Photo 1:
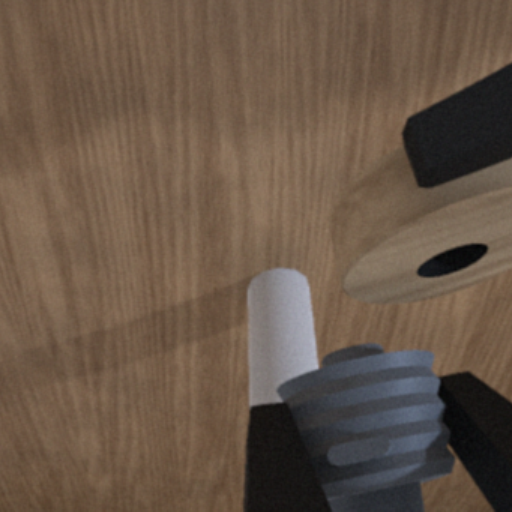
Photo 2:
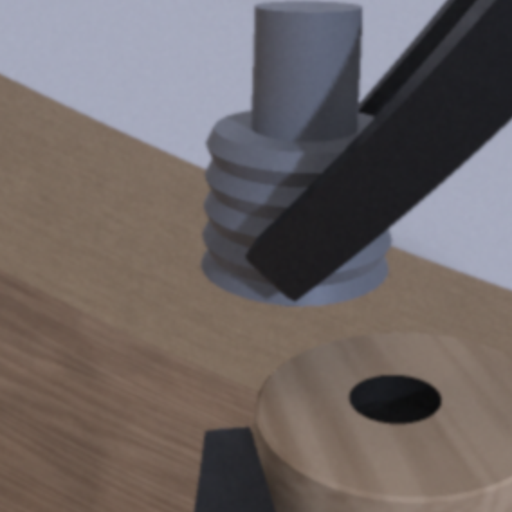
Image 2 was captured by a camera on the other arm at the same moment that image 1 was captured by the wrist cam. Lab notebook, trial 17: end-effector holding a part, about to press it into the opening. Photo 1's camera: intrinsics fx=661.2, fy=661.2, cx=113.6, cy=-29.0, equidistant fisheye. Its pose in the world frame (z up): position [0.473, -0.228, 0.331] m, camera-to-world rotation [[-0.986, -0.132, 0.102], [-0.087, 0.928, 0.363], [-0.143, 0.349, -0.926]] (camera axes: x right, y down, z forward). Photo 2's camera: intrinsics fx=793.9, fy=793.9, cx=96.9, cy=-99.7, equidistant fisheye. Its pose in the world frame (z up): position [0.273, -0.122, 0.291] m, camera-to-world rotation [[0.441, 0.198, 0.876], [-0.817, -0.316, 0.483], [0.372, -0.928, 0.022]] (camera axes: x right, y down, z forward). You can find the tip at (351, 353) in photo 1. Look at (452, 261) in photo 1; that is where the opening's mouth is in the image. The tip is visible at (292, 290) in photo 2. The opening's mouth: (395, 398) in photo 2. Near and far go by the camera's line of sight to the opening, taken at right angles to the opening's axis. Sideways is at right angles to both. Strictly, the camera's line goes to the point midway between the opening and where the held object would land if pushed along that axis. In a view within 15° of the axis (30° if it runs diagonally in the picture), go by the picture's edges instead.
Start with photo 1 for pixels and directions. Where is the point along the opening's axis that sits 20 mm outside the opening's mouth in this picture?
(476, 347)
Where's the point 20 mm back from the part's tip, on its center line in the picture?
(365, 436)
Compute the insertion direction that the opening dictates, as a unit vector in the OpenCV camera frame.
[-0.01, -0.65, 0.76]
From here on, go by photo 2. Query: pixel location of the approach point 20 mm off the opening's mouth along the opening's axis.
(410, 298)
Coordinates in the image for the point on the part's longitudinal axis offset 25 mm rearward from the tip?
(301, 169)
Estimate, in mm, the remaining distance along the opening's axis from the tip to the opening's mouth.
10.5 mm
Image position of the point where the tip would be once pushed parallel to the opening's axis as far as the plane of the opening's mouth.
(288, 337)
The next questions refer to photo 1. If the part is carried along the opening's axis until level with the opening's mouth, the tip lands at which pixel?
(344, 311)
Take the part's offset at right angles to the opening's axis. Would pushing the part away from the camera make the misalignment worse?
Yes
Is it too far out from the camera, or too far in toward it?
Too far out from the camera, 13.0 mm.
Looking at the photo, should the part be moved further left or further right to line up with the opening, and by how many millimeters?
Further right, 25.9 mm
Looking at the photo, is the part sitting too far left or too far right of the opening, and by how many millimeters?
Too far left, 25.9 mm
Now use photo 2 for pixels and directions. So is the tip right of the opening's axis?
no
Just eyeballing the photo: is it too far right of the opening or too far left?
It's too far left.
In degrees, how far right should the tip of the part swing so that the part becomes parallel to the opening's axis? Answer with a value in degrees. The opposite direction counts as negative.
0
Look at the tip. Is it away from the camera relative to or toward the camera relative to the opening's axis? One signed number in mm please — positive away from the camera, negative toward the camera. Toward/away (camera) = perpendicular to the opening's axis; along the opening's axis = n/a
20.0
